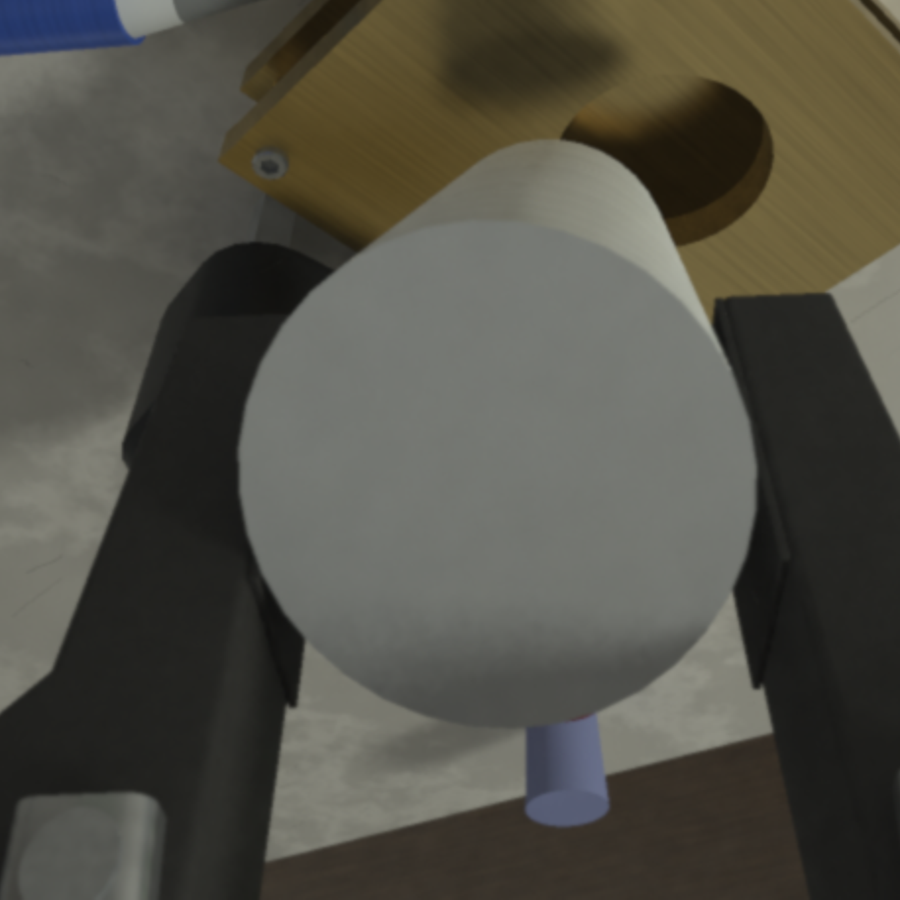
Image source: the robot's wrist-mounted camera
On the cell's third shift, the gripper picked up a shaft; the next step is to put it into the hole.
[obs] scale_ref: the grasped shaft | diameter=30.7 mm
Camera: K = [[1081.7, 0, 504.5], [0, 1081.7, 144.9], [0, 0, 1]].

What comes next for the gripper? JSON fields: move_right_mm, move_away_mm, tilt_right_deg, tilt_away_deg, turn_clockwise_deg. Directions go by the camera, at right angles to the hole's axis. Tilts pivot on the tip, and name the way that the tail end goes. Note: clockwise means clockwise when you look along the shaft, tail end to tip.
{"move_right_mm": 17.3, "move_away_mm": 5.8, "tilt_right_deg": 0, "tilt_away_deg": 34, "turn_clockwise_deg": 0}

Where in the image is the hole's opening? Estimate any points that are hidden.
[662, 167]

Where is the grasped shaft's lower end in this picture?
[548, 258]

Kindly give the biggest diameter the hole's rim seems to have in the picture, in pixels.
223

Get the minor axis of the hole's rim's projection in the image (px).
171

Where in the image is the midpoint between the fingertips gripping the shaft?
[512, 375]

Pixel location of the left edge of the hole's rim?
[553, 184]

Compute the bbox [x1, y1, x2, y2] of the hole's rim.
[552, 74, 773, 249]

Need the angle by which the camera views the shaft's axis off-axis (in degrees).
10

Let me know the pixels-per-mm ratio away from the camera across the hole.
5.3

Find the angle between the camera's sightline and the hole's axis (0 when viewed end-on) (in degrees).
39

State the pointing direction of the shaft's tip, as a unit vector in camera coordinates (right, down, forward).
[0.08, -0.07, 0.99]

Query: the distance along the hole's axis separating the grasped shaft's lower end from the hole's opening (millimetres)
22.0

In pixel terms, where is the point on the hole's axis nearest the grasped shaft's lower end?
[686, 270]

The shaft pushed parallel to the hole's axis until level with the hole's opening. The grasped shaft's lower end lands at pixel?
[539, 154]
